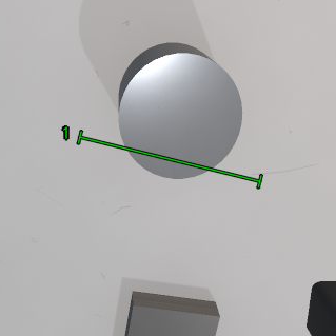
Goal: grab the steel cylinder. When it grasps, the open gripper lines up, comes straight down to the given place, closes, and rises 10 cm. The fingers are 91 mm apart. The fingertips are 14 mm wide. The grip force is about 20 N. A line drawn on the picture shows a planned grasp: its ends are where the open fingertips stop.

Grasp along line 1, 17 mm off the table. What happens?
It slips out as the fingers close.
